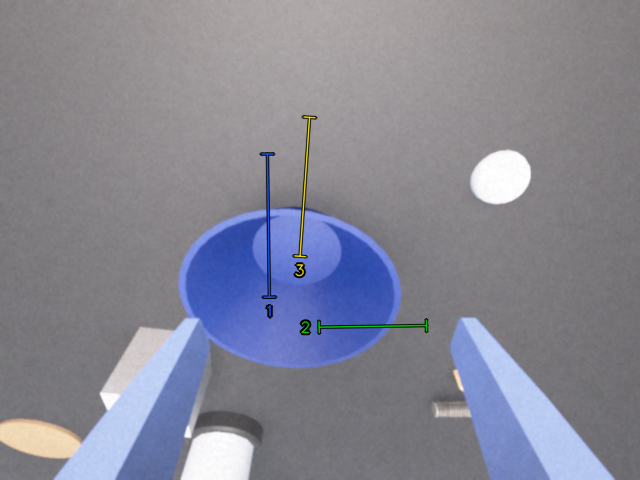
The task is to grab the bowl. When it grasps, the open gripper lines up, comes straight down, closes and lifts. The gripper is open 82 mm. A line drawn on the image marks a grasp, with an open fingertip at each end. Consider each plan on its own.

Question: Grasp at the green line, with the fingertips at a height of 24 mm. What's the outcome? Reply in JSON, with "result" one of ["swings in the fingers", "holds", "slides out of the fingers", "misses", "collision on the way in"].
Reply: {"result": "collision on the way in"}

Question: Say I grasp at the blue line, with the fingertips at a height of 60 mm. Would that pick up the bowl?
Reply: No.

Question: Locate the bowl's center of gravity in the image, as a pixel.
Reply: (294, 270)
